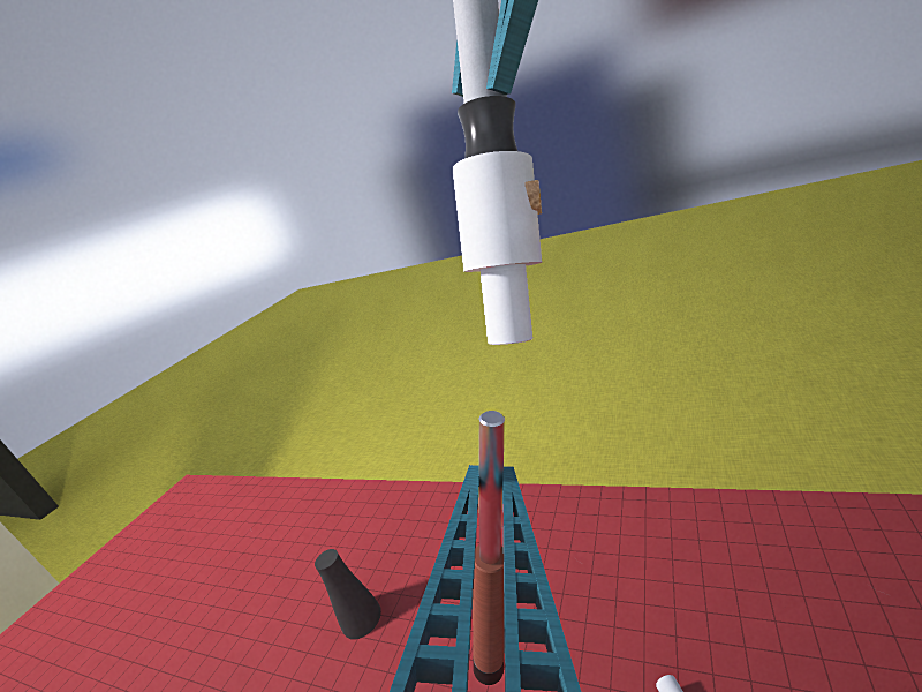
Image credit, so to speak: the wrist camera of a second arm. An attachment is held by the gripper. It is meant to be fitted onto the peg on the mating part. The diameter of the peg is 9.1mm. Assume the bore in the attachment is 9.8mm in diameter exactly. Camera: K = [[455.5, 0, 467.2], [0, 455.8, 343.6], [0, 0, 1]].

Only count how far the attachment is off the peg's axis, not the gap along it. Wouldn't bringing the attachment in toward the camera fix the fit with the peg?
Yes
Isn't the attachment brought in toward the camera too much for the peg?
No
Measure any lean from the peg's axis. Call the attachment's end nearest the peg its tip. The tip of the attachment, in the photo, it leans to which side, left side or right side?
right
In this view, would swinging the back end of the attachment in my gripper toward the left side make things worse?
Yes
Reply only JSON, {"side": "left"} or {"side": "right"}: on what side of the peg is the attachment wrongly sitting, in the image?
{"side": "right"}
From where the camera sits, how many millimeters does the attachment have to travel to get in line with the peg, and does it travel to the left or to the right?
5.6 mm, to the left
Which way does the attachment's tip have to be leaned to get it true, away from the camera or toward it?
Away
